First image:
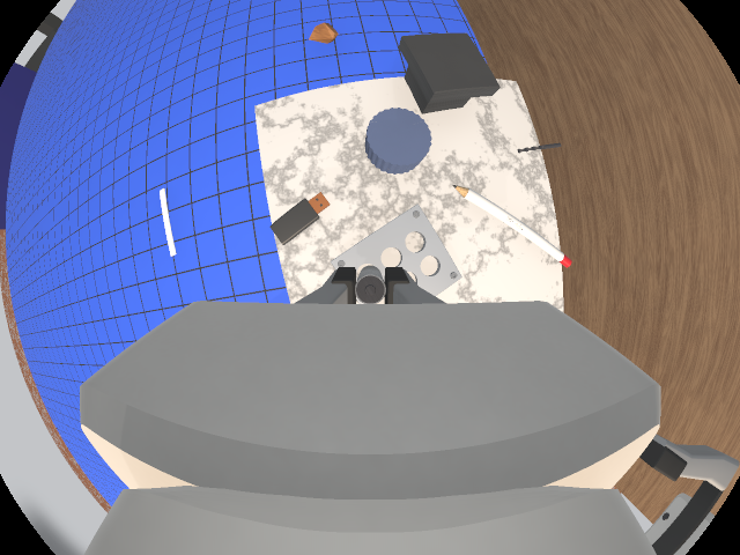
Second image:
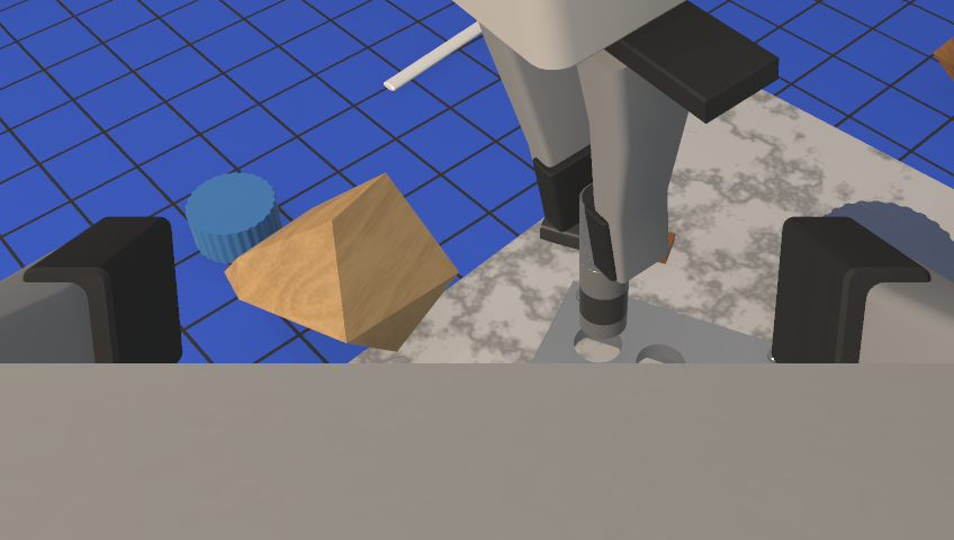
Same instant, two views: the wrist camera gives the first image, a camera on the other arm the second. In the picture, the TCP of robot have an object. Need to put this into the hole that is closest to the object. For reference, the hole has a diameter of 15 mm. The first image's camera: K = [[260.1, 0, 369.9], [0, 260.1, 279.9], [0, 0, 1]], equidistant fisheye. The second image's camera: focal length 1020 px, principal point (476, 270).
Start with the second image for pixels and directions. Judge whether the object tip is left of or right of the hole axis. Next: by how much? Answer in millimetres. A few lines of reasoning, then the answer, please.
Tip at (602, 321), hole at (597, 343)
Gap along the axis ≈ 11.8 mm
Pushed straight in, it lands at (600, 345)
Its miss has a component of 3.0 px right
Scale that way ≈ 3.25 px/mm
Offset = 3.0 / 3.25 = 0.9 mm
Final answer: right, 0.9 mm
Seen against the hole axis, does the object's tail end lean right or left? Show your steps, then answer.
Tip at (602, 321)
10 mm back along its center line: (603, 299)
If it were straight, that would be at (605, 300)
The difference has a component of 1.6 px left
At about 3.42 px/mm, that's 1.6 / 3.42 = 0.5 mm
Its tail end leans asin(0.5 / 10) = 3° that way, so its tip points right
Final answer: left
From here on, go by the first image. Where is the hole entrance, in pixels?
(367, 274)
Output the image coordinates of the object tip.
(370, 276)
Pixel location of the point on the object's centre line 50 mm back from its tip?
(370, 289)
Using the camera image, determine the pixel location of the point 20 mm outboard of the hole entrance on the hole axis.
(369, 278)
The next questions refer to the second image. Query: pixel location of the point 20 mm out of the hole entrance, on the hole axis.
(601, 301)
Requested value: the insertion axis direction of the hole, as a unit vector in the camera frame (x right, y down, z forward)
[0.03, 0.66, 0.75]
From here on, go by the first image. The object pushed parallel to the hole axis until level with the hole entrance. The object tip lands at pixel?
(369, 274)
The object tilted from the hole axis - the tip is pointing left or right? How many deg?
right, 4 degrees
